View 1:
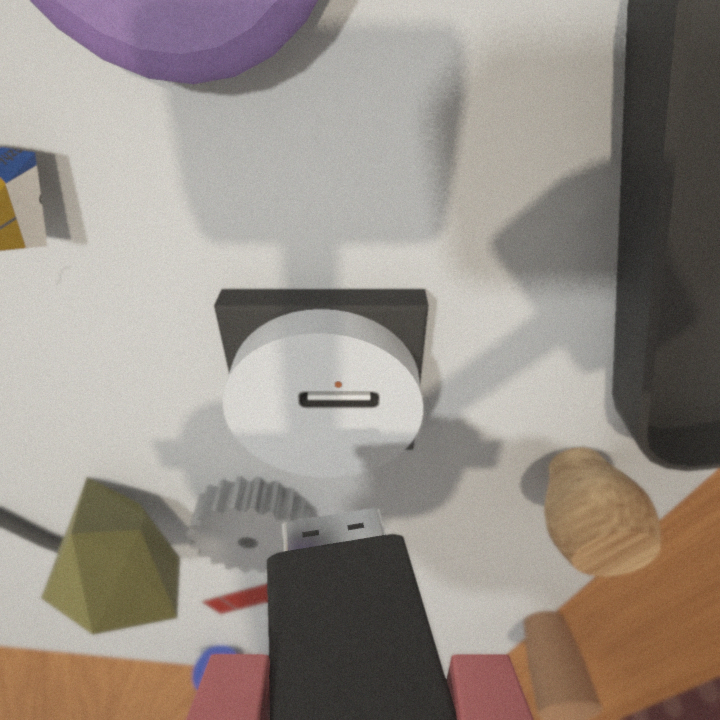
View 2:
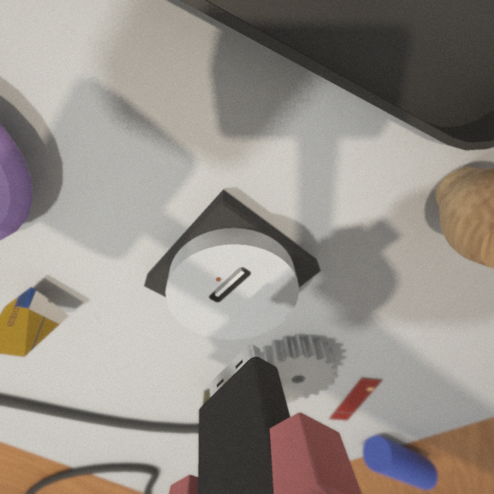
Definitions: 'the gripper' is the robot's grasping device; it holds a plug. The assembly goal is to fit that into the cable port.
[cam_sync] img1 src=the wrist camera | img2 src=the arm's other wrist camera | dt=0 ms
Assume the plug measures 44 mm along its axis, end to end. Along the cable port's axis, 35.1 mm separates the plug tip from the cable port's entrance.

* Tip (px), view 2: [234, 366]
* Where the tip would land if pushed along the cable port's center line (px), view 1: [337, 404]
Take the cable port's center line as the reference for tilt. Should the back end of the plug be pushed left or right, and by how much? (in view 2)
Left, 4°
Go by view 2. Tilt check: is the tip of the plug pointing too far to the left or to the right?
left
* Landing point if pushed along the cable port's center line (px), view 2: [232, 288]
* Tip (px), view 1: [331, 521]
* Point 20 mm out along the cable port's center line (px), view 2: [230, 325]
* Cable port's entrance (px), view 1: [338, 399]
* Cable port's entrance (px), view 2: [229, 285]
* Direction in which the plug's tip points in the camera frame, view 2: [-0.12, -0.44, 0.89]
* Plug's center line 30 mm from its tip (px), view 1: [356, 679]
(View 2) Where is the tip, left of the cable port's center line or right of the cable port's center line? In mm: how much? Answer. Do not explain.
Right, 1 mm
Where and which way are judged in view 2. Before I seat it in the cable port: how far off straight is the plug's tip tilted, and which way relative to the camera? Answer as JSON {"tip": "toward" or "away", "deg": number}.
{"tip": "away", "deg": 10}
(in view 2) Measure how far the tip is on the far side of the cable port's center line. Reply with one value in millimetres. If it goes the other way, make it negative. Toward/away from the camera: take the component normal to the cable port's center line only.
+1
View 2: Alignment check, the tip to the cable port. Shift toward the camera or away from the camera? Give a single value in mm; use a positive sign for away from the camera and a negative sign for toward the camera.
-1
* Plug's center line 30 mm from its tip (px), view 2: [246, 466]
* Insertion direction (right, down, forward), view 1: [0.00, -0.62, 0.79]
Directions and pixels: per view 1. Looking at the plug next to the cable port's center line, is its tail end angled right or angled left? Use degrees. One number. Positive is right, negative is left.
+10
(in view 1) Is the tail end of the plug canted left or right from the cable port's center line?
Right
